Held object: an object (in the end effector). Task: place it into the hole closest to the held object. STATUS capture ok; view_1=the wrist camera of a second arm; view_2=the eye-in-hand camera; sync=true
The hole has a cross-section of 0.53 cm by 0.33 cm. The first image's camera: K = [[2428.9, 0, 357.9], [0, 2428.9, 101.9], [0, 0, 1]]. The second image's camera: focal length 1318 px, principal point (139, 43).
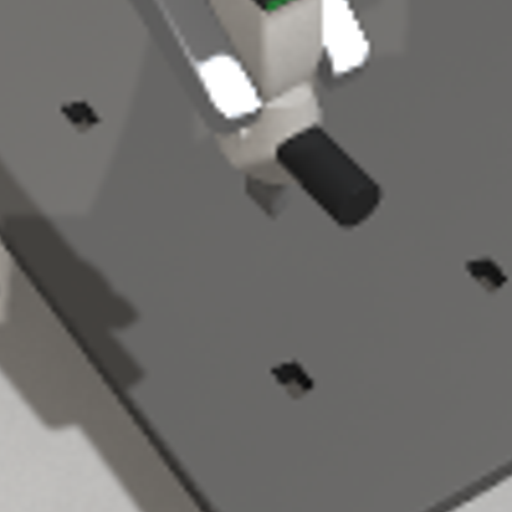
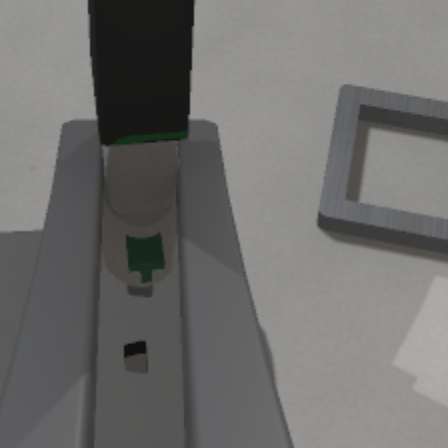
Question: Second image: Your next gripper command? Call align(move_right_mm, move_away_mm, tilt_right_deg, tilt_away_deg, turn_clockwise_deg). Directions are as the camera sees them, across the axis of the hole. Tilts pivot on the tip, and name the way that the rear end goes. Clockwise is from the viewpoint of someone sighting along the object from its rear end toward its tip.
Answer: align(-0.4, 4.4, 0, 0, 3)
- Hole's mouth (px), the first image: (293, 379)
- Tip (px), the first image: (269, 199)
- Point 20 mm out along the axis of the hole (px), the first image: (293, 270)
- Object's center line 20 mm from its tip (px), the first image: (268, 72)
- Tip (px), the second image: (138, 281)
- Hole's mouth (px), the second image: (135, 357)
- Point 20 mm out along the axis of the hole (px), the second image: (135, 282)
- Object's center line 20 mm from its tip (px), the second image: (138, 186)
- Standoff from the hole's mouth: 27.6 mm
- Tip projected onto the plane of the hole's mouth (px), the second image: (138, 386)
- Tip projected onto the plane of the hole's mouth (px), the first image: (271, 353)
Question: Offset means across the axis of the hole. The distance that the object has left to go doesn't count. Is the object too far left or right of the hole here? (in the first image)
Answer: left
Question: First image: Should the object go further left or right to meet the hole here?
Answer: right
